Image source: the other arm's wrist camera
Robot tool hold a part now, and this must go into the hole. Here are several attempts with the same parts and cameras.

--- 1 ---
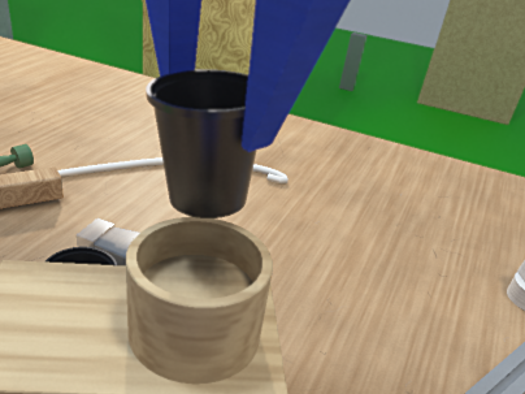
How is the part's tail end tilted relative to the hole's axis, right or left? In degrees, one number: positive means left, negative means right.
3.3
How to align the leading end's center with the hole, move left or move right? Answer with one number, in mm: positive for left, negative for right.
1

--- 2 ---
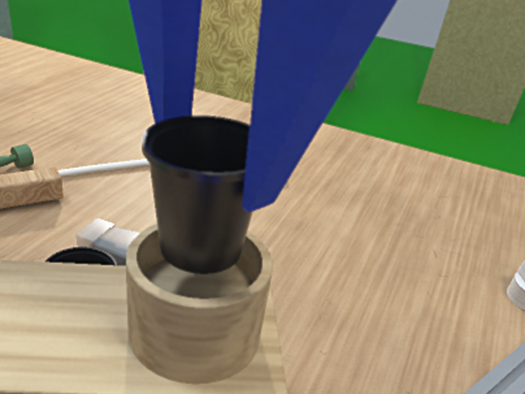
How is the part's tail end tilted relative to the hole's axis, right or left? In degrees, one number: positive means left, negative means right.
0.0
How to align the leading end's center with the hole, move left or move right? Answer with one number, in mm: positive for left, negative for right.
0

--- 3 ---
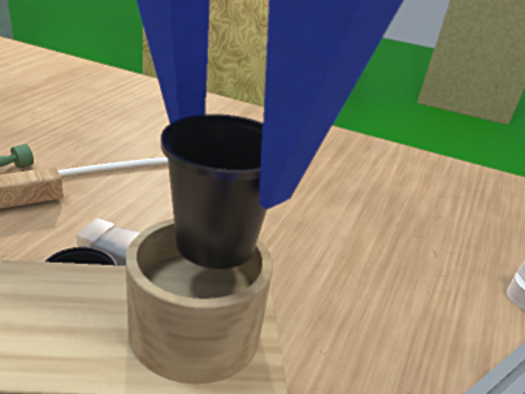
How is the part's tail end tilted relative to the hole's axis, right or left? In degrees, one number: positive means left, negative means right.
-0.3
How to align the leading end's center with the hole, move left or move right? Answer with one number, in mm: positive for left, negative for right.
4

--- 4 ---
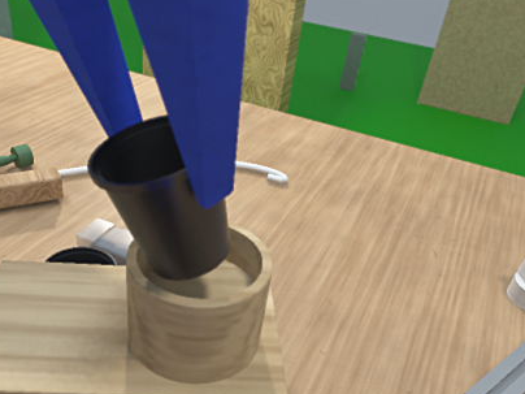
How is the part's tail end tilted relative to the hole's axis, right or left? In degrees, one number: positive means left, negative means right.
17.3
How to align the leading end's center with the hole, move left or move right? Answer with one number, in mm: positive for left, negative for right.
-3

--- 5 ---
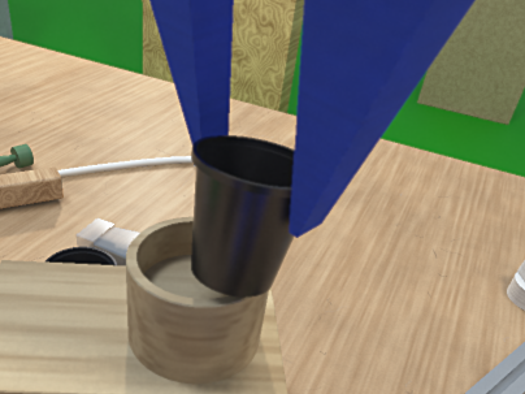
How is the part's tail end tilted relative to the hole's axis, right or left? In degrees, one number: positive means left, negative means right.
-5.8
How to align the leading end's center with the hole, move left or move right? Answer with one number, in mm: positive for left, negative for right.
10

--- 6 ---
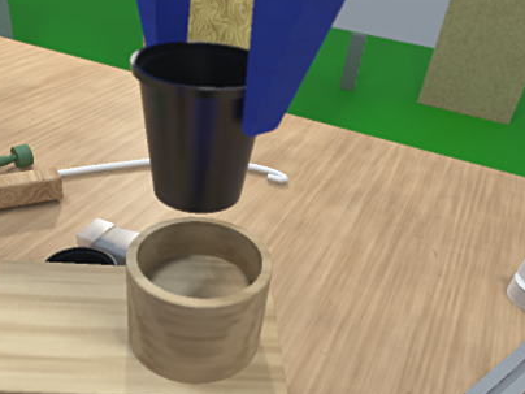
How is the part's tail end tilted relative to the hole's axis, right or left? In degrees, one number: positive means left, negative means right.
0.3
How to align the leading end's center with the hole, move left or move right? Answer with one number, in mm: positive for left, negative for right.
-2

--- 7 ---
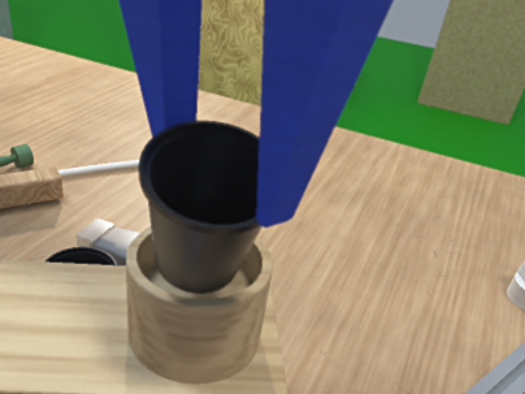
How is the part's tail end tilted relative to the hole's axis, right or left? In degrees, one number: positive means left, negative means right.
-4.2
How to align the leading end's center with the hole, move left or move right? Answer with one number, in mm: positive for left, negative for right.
-1
